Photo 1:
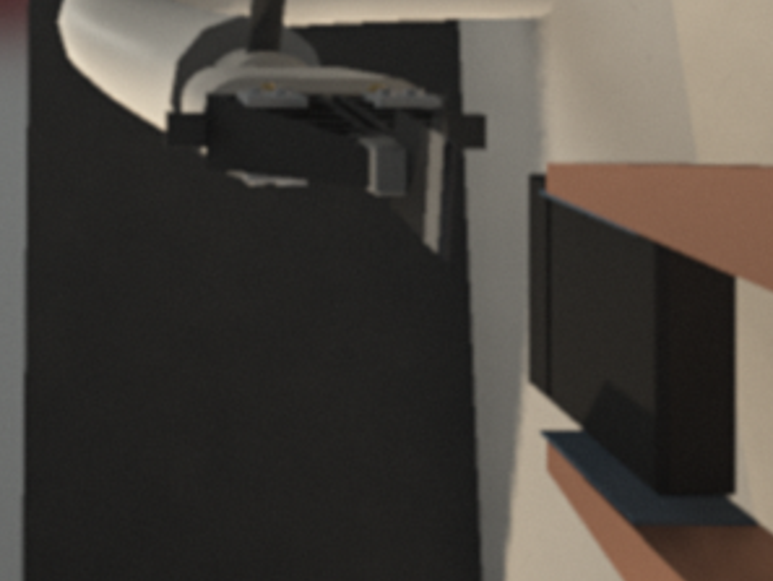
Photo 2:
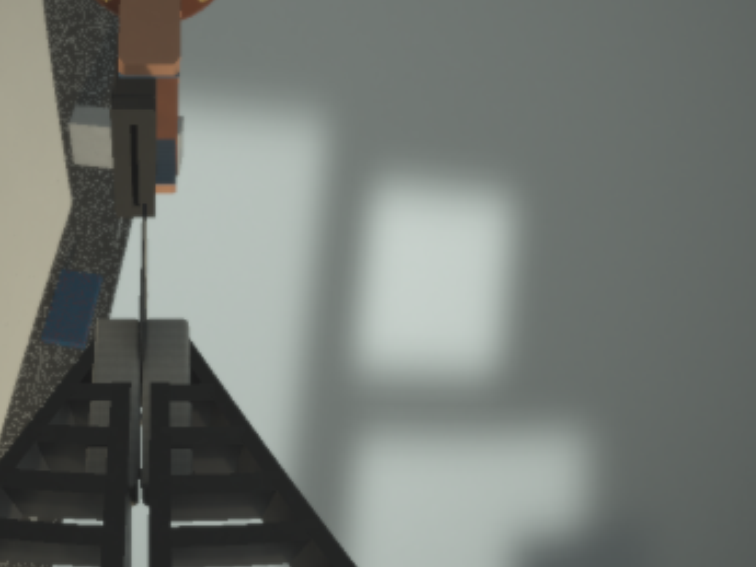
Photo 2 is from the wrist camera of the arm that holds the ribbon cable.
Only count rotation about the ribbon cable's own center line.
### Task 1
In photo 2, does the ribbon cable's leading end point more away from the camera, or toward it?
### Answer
Away

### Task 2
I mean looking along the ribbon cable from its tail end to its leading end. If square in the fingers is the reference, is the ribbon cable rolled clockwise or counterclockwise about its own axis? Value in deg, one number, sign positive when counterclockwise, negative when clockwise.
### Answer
0

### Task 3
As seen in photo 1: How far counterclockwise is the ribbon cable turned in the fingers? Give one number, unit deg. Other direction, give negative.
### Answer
0
